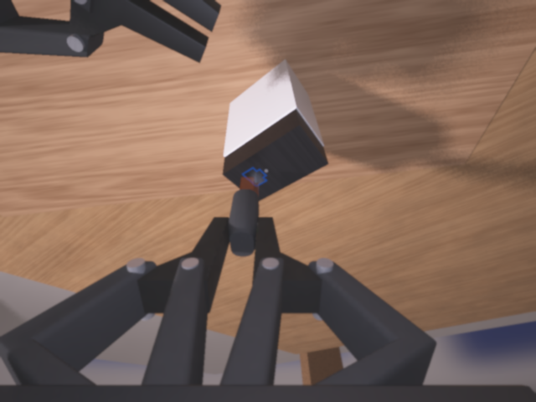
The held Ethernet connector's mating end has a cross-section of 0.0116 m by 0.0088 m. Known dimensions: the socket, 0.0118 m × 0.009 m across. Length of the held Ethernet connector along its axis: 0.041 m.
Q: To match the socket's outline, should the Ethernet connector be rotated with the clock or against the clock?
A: against
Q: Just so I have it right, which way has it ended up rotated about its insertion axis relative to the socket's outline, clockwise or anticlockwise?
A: Clockwise
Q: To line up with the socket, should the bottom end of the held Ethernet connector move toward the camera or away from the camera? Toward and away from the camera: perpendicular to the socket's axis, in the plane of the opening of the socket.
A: away
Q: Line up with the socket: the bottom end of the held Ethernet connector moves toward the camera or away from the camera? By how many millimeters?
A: 6 mm away
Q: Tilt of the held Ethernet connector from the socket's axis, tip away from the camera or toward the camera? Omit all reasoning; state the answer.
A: away
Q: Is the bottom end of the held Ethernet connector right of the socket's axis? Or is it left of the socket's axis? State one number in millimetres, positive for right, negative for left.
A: -3
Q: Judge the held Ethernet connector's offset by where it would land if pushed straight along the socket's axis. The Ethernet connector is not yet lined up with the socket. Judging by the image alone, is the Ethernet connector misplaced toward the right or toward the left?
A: Toward the left
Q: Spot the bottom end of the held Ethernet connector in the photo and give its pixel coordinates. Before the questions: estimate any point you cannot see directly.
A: [248, 186]
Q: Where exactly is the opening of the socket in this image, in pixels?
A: [254, 177]
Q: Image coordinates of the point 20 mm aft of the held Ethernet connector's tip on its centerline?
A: [245, 210]
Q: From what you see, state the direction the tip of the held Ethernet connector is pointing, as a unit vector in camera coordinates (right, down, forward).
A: [0.00, -0.61, 0.79]
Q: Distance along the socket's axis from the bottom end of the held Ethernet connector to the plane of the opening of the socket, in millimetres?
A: 13 mm
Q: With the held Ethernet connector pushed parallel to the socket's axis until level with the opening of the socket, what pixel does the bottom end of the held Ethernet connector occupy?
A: [248, 169]
